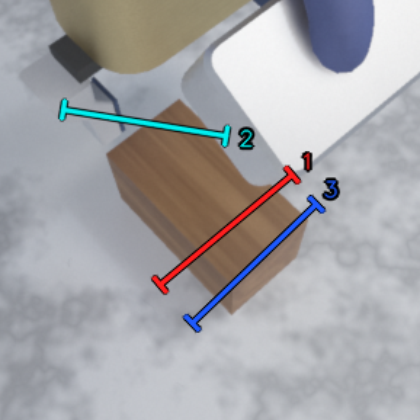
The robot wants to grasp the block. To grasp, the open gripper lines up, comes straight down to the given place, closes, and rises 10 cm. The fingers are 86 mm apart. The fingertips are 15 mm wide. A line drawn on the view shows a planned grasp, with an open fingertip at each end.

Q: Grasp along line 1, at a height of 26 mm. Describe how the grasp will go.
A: It's held firmly, and lifts cleanly.
